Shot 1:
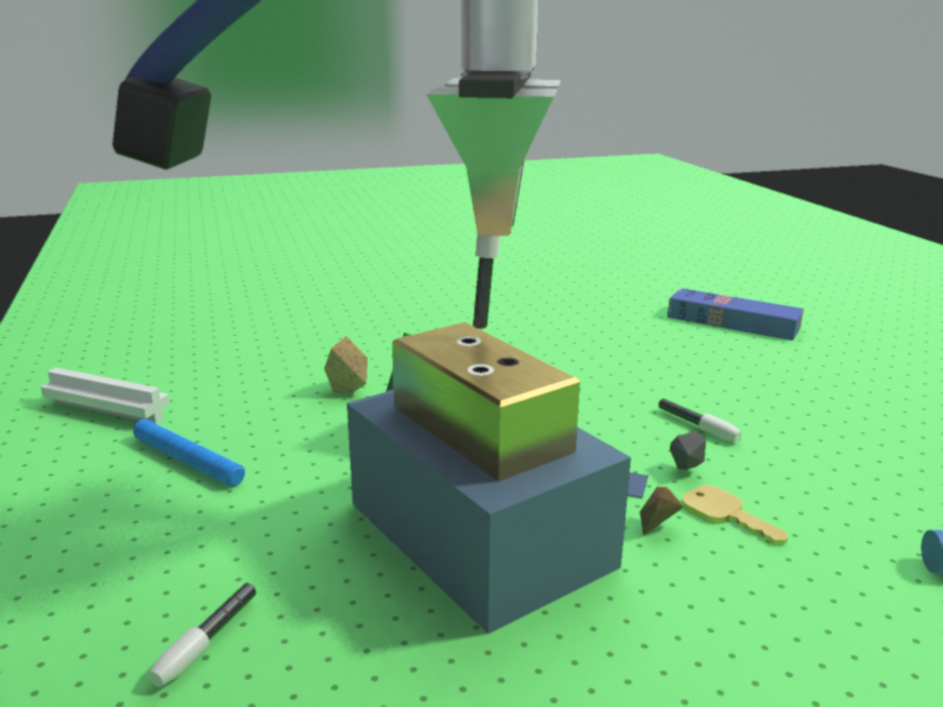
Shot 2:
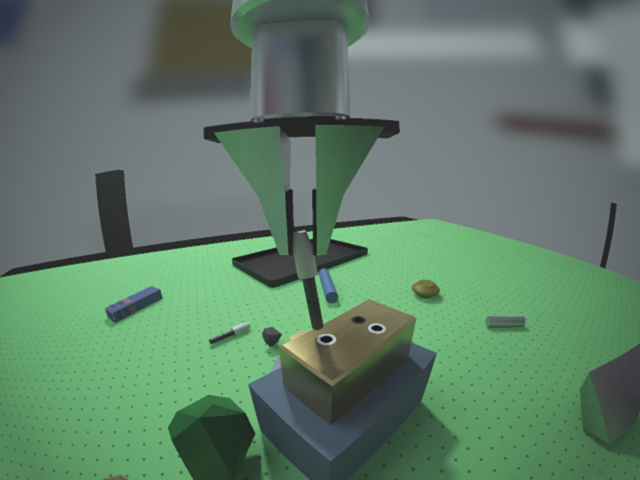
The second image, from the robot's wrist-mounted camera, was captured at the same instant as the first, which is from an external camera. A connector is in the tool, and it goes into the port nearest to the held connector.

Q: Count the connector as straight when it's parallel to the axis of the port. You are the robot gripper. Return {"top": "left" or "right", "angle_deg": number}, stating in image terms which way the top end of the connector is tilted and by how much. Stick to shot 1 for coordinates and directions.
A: {"top": "right", "angle_deg": 5}
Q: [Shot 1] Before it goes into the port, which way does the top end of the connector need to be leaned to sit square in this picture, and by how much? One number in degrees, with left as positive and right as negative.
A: 5°
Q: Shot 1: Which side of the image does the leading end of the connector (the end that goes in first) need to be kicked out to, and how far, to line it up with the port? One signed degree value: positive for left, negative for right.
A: -5°
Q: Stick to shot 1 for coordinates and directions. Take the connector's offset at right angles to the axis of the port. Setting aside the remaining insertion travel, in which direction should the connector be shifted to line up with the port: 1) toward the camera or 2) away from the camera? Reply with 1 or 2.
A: 1
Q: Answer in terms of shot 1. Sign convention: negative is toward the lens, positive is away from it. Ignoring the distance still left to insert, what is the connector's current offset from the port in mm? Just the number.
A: 3.8
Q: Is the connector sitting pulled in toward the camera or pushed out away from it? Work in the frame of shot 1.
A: Pushed out away from the camera, 3.8 mm.
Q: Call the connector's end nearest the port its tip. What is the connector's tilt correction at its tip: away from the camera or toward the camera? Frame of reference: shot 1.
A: The tip needs 9° away from the camera.
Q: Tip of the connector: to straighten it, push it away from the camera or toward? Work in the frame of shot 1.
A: Away
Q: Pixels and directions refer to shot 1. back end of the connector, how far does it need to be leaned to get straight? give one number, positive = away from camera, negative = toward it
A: -9°
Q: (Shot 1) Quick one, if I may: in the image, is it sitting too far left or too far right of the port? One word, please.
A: right
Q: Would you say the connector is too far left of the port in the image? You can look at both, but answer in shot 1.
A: No
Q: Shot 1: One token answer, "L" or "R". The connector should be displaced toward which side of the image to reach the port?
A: L
